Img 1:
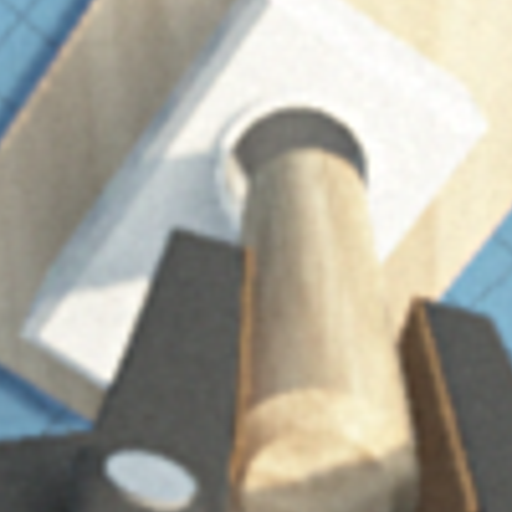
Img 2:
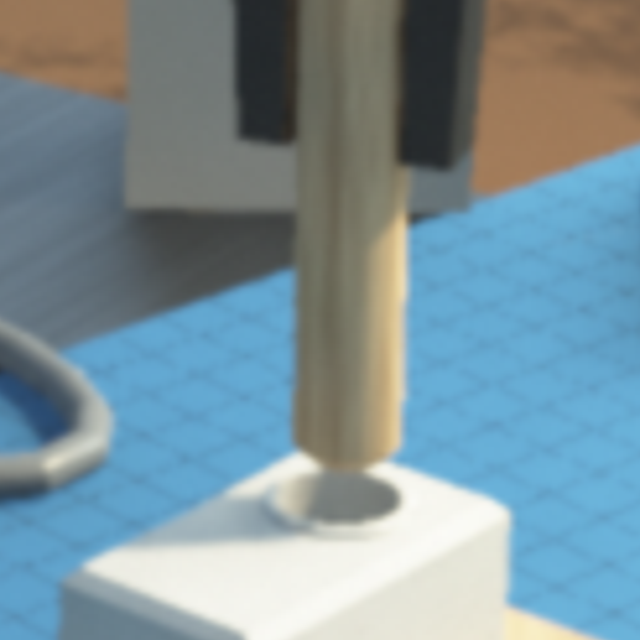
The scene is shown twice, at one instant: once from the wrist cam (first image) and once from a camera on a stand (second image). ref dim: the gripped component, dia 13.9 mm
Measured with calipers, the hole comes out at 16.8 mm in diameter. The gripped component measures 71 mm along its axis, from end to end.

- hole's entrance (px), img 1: [297, 175]
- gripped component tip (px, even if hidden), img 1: [304, 206]
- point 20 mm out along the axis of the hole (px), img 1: [299, 226]
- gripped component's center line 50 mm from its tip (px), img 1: [312, 376]
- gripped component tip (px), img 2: [346, 455]
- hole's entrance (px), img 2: [339, 496]
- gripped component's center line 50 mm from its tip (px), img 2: [353, 89]
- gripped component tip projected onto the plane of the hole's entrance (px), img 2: [344, 502]
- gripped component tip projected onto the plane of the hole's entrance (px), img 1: [303, 189]
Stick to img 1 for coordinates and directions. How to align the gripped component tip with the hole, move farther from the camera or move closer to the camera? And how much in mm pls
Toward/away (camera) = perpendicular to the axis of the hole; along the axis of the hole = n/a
closer, 1.7 mm
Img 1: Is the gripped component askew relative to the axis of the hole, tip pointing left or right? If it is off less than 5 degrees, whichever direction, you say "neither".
neither
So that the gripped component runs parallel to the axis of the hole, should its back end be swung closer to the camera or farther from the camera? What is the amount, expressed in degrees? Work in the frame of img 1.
farther, 1 degree
